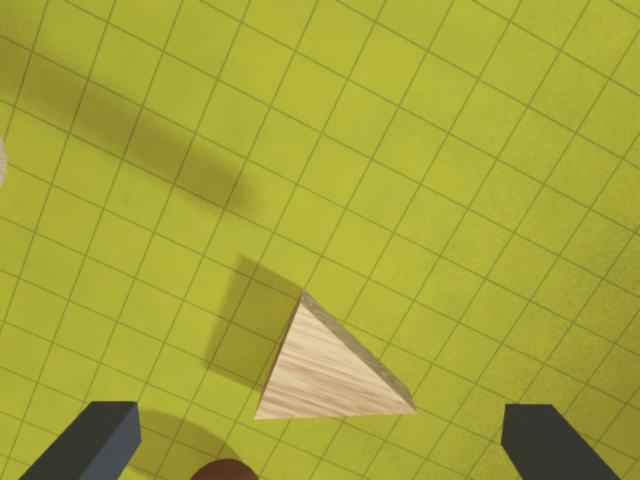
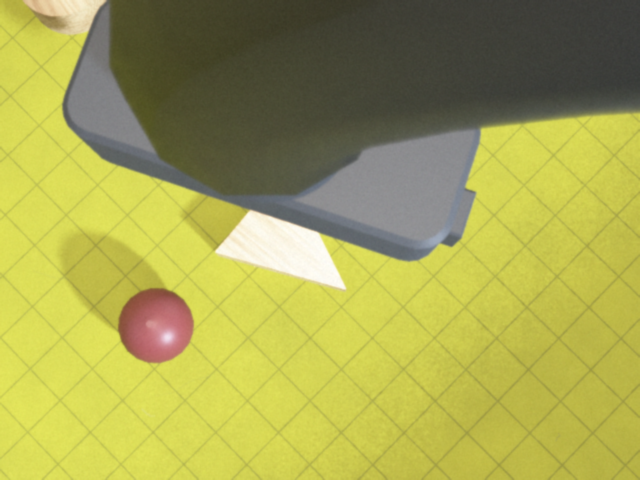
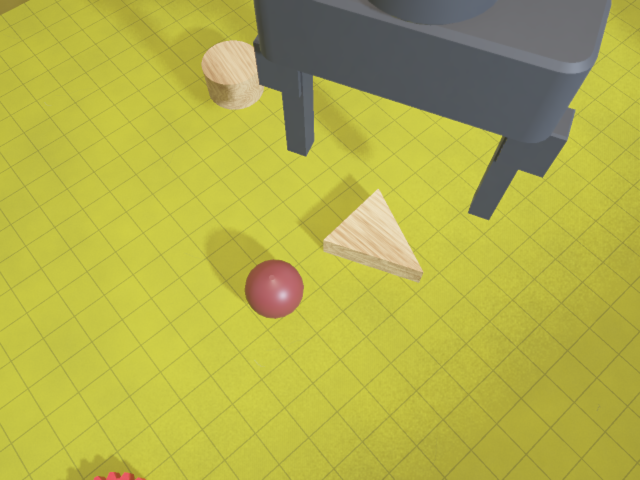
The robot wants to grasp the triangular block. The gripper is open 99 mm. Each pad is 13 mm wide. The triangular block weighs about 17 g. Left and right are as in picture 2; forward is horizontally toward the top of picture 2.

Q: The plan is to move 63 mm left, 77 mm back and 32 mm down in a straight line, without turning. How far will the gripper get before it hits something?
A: All the way
